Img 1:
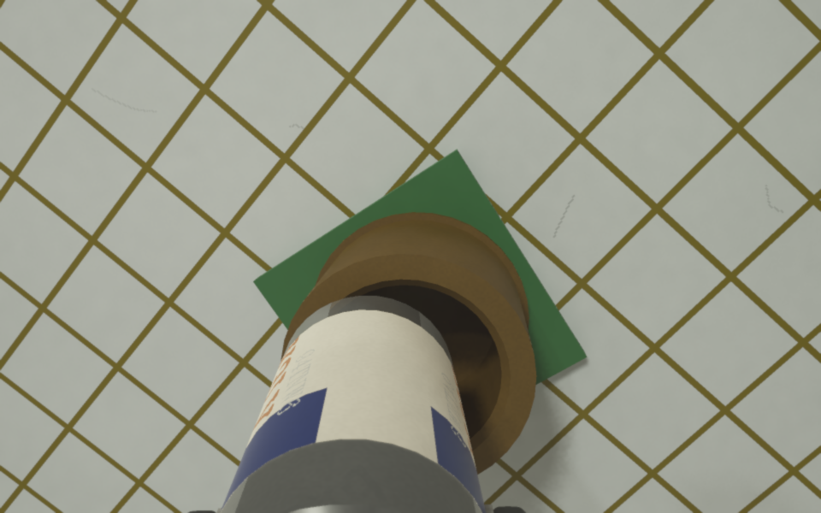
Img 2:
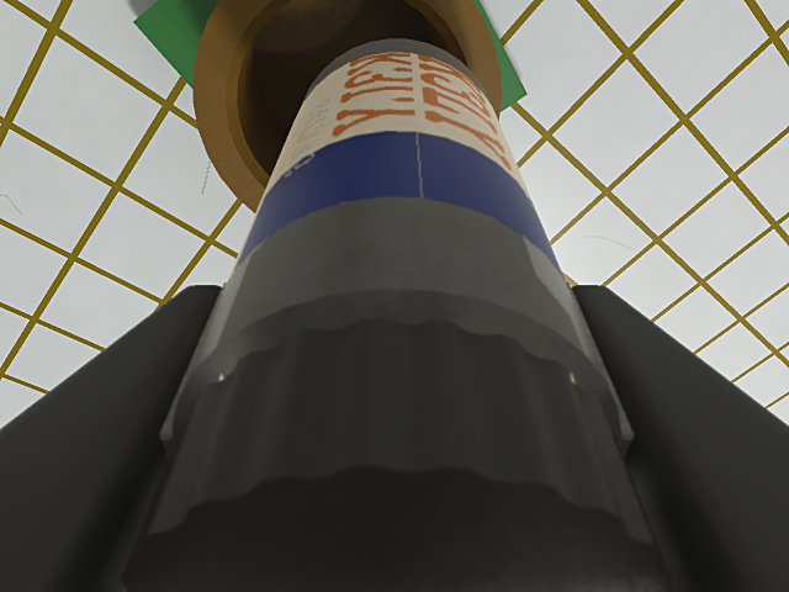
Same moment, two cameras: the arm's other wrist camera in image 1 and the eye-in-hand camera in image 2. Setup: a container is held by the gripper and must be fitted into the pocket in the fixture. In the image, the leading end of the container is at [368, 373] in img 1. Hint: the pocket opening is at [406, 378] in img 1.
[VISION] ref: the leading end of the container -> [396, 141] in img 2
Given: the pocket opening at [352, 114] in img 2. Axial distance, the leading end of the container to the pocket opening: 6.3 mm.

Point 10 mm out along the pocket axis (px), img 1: [402, 396]
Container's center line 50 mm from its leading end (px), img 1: [357, 503]
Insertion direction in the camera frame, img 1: [0.08, -0.24, 0.97]
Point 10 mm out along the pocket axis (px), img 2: [354, 131]
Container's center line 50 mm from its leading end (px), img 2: [396, 284]
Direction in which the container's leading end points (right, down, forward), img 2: [0.00, -0.59, 0.81]
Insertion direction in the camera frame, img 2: [-0.11, -0.59, 0.80]
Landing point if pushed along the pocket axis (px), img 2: [393, 130]
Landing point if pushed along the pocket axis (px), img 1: [371, 362]

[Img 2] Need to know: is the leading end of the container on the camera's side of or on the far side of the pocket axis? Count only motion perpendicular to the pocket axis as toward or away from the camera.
Far side

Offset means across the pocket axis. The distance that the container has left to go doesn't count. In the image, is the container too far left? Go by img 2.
No

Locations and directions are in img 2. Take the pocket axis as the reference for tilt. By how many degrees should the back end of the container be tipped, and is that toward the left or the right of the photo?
6.2°, toward the right.

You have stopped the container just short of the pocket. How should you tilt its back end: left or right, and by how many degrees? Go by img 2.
Right, 6.2°

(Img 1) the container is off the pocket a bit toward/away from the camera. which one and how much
toward, 1.5 mm

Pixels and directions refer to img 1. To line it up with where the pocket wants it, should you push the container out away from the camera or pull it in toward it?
Push out
